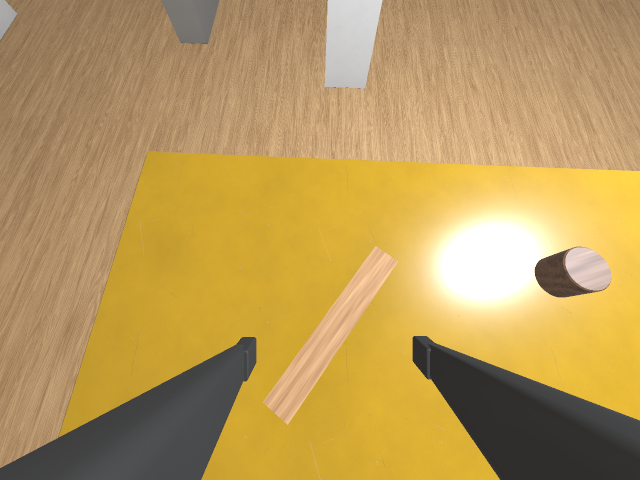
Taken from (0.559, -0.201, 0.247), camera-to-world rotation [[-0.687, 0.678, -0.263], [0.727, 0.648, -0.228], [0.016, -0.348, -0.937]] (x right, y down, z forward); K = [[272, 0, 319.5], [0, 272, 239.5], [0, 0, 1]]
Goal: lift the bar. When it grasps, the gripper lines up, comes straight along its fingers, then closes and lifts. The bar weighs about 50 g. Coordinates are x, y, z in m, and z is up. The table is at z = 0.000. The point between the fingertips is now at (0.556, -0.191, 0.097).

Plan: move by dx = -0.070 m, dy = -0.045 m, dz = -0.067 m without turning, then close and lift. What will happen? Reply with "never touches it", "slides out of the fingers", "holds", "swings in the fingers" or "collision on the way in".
never touches it

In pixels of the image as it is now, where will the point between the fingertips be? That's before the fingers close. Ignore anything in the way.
(346, 243)

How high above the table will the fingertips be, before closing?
0.030 m

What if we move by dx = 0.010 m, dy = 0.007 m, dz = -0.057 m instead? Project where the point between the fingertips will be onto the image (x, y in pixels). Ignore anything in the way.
(326, 366)

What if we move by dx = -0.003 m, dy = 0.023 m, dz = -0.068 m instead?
(354, 366)

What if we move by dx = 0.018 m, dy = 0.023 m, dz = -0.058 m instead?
(336, 393)

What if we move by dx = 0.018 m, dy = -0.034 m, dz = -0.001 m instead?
(264, 329)
